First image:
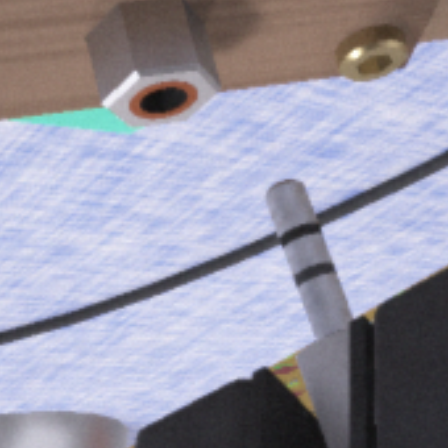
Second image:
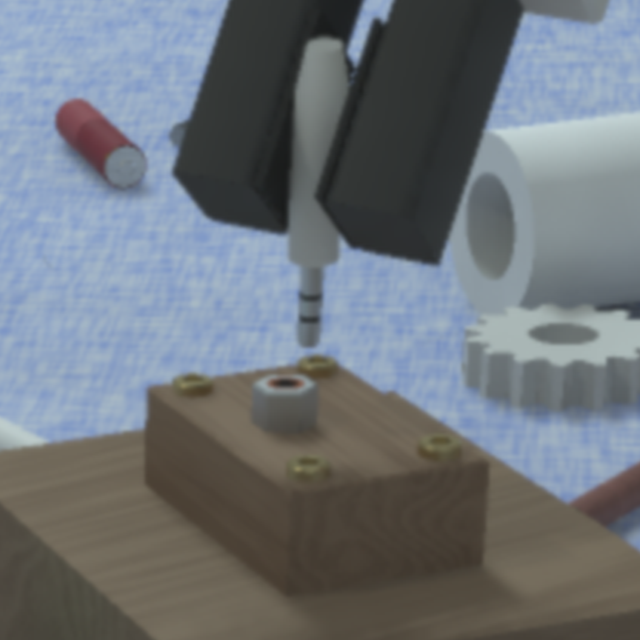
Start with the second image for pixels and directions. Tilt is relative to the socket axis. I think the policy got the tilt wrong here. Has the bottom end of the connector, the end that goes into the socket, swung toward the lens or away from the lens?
away
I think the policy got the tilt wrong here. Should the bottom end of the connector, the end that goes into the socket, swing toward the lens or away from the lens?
toward
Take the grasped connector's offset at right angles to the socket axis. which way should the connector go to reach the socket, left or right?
left
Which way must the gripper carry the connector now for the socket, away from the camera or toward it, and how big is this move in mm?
Away from the camera, 7.4 mm.
